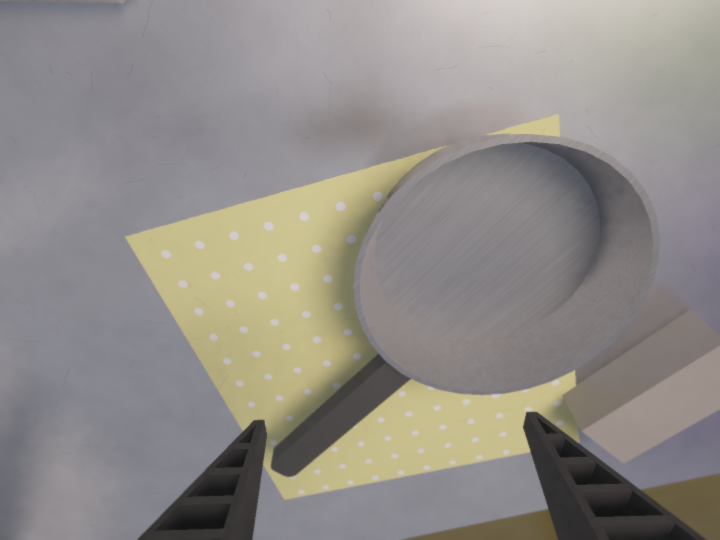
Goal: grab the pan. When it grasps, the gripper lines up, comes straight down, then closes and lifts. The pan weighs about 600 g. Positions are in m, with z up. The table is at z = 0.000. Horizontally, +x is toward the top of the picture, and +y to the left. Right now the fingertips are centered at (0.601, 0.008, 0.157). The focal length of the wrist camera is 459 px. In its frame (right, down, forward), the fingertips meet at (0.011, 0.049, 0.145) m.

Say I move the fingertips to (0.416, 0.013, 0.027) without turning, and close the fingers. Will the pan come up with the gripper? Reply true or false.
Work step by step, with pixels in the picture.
Open fingertips: (310, 458) and (417, 454)
Their height above the table: 0.027 m
Way in: a finger hits the pan at (304, 468).
Answer: false

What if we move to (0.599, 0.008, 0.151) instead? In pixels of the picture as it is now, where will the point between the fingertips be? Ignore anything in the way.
(391, 412)

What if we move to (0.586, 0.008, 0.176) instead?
(398, 508)

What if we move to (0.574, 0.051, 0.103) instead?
(286, 370)

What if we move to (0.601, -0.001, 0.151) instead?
(420, 406)

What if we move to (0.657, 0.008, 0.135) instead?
(396, 234)

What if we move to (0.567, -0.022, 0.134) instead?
(460, 434)

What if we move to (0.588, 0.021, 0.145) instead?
(353, 421)

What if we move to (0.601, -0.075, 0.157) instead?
(655, 420)
